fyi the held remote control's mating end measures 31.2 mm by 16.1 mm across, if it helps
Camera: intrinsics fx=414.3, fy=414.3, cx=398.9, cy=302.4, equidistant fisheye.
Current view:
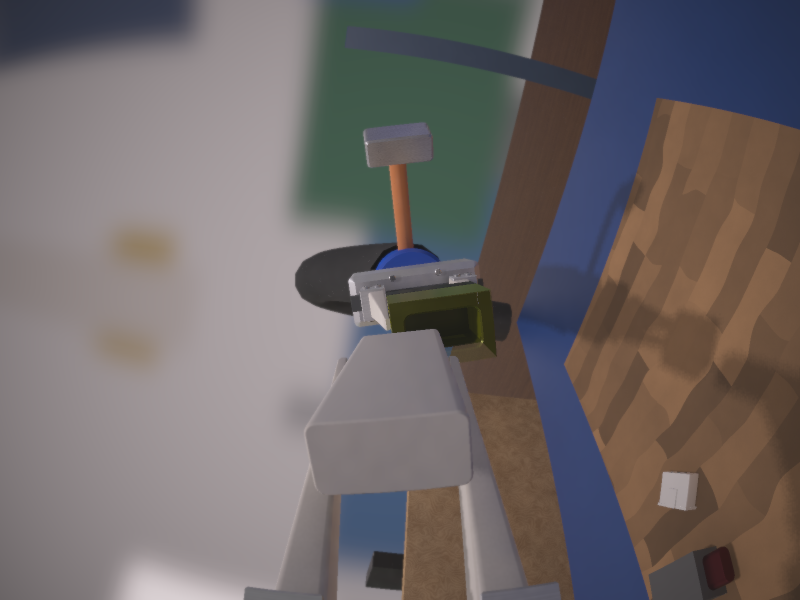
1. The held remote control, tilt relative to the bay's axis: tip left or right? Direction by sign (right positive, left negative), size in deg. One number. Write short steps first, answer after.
Tip at [401, 352]
50 mm back along its center line: [396, 391]
If it were straight, that would be at [411, 398]
The difference has a component of 15.0 px left
At about 3.57 px/mm, that's 15.0 / 3.57 = 4.2 mm
Its tail end leans asin(4.2 / 50) = 5° that way, so its tip points right
Answer: +5

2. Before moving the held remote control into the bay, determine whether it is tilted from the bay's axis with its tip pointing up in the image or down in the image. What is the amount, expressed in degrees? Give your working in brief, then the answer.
Tip at [401, 352]
50 mm back along its center line: [396, 391]
If it were straight, that would be at [411, 398]
The difference has a component of 7.0 px up in the image
At about 3.31 px/mm, that's 7.0 / 3.31 = 2.1 mm
Its tail end leans asin(2.1 / 50) = 2° that way, so its tip points down in the image
Answer: 2° down

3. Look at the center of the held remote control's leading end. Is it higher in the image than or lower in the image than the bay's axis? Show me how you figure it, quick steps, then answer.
Tip at [401, 352], bay at [444, 331]
Gap along the axis ≈ 21.3 mm
Pushed straight in, it lands at [398, 339]
Its miss has a component of 7.3 px down in the image
Scale that way ≈ 2.18 px/mm
Offset = 7.3 / 2.18 = 3.3 mm
Answer: lower

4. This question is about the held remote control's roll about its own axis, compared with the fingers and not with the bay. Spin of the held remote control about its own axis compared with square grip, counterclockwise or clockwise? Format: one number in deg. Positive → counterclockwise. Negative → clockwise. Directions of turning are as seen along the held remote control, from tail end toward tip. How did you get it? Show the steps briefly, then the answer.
Across its tip, its midline runs from [363, 355] to [439, 348]
Square in the fingers, that would run from [363, 352] to [439, 351]
So it's rolled about 6° counterclockwise
Answer: +6

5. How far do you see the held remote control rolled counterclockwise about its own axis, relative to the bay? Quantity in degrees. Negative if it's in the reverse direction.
-1
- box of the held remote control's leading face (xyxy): [361, 329, 441, 374]
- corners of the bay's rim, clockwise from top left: [404, 316], [479, 305], [482, 346], [409, 357]
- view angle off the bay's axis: 15°
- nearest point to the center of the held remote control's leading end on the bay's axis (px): [452, 343]
